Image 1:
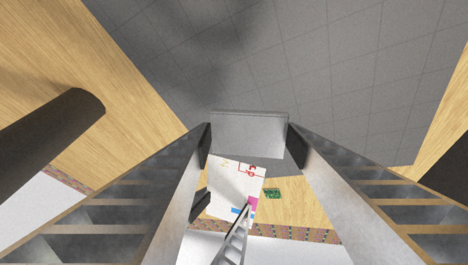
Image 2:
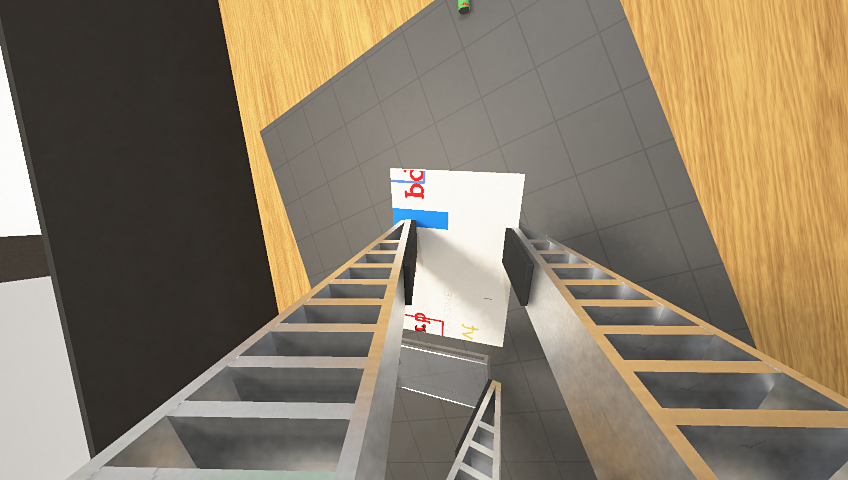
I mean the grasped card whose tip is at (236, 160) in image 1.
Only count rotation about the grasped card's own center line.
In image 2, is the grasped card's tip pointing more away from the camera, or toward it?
away
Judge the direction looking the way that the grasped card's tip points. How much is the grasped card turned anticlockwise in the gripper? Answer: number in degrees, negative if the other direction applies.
-14
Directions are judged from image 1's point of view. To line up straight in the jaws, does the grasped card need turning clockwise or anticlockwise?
clockwise
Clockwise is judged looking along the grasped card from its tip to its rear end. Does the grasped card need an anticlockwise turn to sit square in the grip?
no
